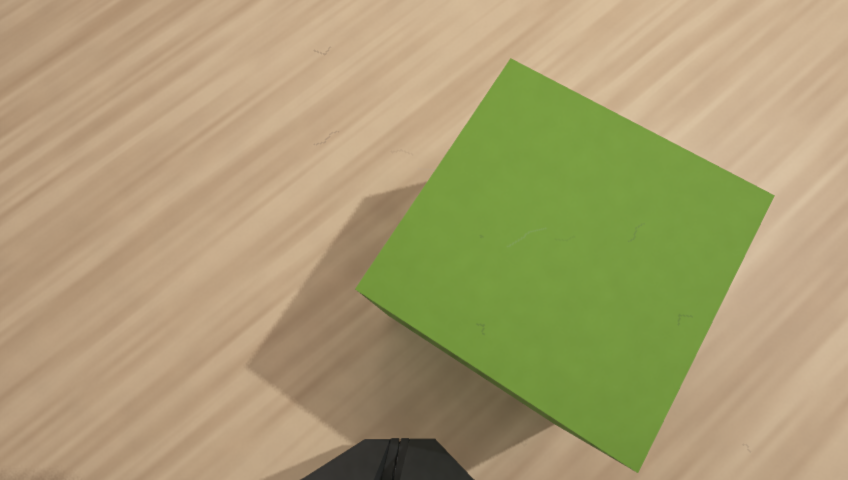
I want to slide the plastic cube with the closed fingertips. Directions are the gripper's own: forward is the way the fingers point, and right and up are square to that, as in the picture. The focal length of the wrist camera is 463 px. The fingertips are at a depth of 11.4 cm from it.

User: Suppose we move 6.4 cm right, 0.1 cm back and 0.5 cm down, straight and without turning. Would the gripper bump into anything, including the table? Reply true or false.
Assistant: false

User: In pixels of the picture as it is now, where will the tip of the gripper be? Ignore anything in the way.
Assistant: (666, 474)
